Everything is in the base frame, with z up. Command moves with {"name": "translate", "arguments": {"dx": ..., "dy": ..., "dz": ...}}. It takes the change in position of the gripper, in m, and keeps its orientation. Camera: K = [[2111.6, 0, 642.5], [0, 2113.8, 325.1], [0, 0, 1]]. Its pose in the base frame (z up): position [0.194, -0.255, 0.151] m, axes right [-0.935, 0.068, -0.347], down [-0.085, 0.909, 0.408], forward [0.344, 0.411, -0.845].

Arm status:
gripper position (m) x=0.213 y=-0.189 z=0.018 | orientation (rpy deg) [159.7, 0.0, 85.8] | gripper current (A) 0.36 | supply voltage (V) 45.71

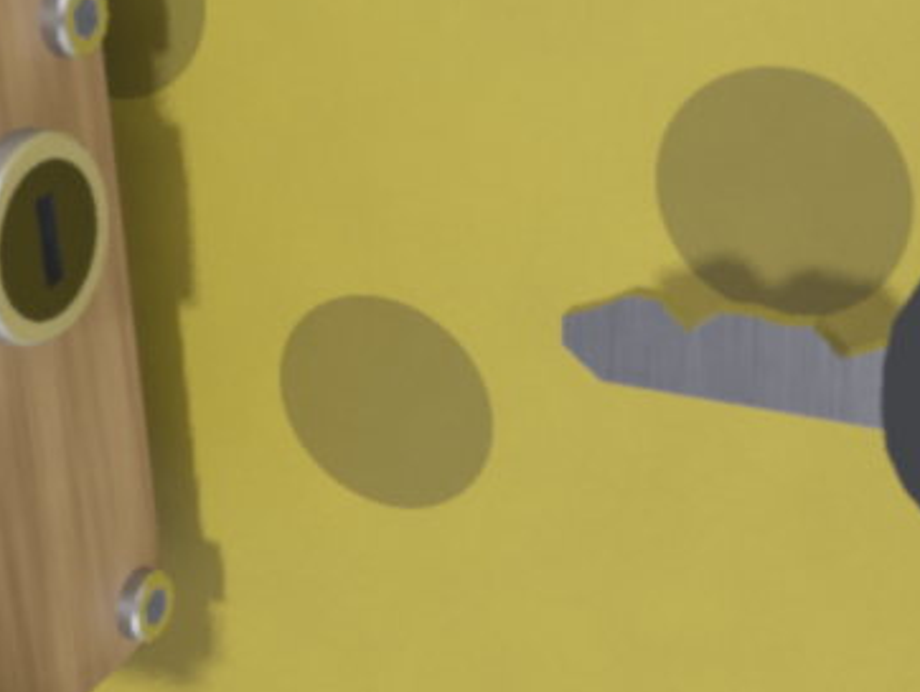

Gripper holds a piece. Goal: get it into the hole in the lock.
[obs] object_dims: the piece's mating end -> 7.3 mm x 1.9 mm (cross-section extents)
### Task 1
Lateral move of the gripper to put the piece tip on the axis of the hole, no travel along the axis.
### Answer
{"name": "translate", "arguments": {"dx": 0.000, "dy": 0.000, "dz": 0.000}}
